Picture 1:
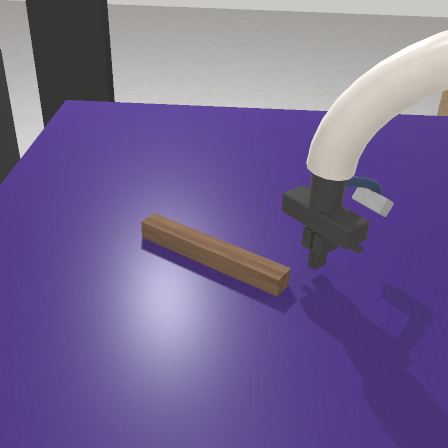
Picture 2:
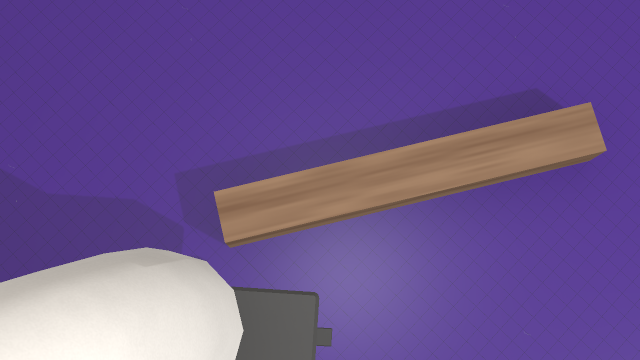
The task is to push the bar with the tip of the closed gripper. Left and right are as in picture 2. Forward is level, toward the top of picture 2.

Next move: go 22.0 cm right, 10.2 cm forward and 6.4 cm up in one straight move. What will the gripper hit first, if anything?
Nothing
